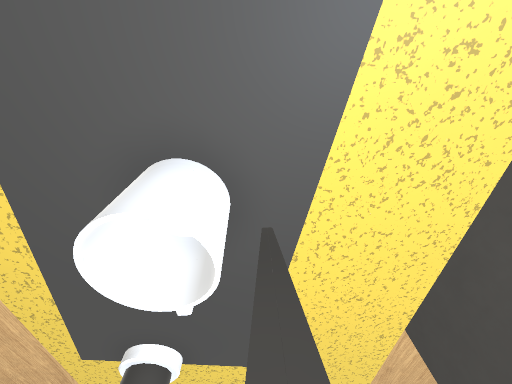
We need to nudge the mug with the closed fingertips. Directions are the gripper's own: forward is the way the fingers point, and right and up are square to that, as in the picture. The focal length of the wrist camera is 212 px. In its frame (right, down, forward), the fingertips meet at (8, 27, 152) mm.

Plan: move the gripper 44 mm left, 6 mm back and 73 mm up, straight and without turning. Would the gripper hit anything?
No.

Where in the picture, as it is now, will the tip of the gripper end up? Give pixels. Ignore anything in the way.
(184, 129)

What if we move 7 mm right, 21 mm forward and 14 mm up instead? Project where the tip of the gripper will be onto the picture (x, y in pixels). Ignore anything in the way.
(273, 197)

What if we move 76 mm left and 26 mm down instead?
(167, 259)
